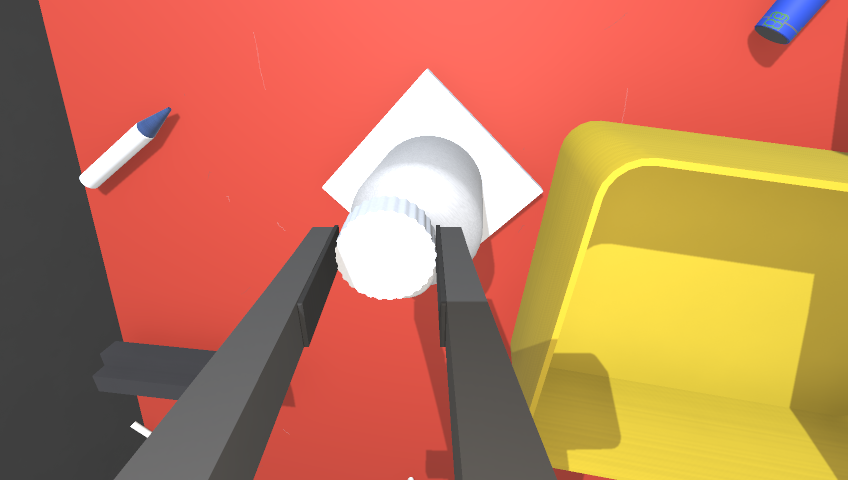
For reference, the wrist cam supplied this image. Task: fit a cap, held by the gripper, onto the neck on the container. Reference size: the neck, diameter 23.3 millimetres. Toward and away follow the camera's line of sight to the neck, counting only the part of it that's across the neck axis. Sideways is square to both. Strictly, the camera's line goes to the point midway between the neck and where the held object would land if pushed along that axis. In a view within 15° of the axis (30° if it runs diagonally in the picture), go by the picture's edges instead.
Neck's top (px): (400, 269)
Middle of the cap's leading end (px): (388, 239)
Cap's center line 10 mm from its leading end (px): (386, 254)
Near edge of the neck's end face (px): (411, 242)
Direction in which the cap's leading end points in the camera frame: [0.00, -0.44, 0.90]
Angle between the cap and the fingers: 0°
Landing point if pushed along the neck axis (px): (390, 235)
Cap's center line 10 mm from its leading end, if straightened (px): (382, 254)

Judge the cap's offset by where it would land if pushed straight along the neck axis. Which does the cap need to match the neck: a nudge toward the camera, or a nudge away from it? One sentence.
It needs a nudge away from the camera.

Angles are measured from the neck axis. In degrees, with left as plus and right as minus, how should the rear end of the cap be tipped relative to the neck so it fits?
+7°
